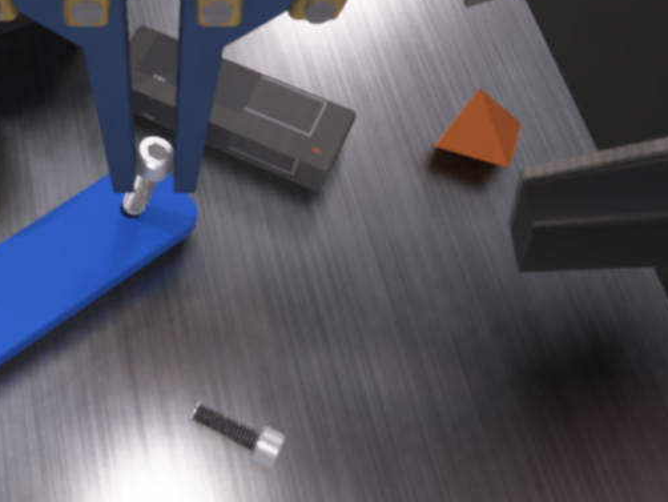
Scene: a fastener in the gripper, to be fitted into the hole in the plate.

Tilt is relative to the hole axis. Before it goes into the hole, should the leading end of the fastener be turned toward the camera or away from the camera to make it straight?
away
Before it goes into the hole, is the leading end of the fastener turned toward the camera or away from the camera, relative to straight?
toward
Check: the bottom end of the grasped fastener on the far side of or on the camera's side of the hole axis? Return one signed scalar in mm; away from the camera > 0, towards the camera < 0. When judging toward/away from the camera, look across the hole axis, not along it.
0
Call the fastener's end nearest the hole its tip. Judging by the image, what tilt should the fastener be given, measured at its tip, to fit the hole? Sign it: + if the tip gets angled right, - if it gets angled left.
16.3°
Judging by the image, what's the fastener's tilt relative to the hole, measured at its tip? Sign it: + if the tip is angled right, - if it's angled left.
-16.3°
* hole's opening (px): [131, 208]
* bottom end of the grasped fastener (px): [133, 205]
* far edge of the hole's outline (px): [130, 197]
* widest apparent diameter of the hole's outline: 23 px
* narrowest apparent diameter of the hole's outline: 21 px
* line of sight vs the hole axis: 28.3°
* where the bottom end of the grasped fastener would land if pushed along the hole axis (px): [133, 209]
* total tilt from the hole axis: 17.0°
